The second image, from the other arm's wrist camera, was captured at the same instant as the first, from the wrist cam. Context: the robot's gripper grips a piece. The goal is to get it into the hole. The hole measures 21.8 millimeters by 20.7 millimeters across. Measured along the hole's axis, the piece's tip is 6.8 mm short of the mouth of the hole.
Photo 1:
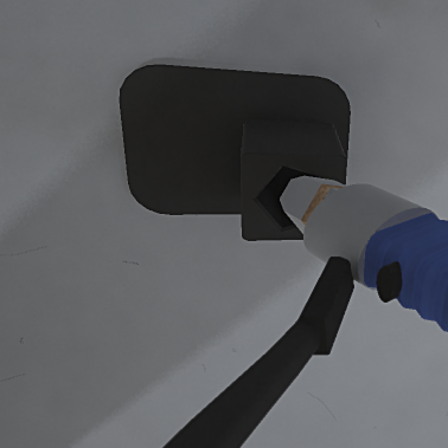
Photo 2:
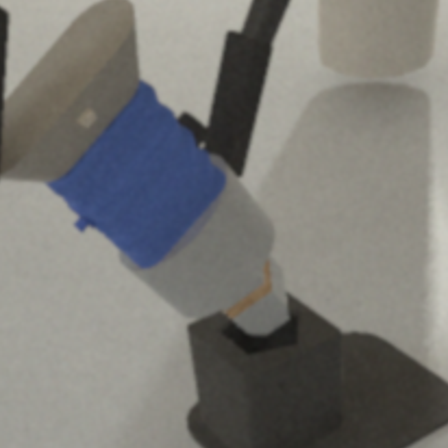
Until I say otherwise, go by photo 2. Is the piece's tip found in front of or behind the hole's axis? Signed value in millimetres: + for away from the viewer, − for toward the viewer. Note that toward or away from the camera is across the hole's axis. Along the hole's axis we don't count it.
-3.8
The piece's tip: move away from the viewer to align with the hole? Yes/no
yes
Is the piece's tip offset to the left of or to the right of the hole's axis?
right
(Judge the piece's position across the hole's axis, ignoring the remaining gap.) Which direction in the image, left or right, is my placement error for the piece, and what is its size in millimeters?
Right, 2.4 mm
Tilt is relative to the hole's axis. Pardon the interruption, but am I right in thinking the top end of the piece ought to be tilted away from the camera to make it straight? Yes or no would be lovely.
Yes
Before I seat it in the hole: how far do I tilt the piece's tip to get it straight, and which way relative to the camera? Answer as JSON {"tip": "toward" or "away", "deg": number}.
{"tip": "toward", "deg": 22}
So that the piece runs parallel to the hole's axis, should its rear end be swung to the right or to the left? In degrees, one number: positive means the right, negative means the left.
26
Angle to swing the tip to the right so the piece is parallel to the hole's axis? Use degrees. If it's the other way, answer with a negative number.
-26
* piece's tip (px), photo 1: [295, 195]
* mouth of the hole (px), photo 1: [294, 198]
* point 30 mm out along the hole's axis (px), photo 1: [299, 245]
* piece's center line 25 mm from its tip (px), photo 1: [350, 222]
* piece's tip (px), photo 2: [271, 314]
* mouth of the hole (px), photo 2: [263, 328]
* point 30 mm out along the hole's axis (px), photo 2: [255, 225]
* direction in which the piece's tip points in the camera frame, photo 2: [0.47, 0.37, 0.80]
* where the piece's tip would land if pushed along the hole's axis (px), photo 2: [273, 335]
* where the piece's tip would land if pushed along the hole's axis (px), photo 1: [294, 186]
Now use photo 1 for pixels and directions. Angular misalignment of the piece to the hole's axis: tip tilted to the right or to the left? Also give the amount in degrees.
33° left
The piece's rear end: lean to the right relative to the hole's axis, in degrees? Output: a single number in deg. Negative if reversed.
33
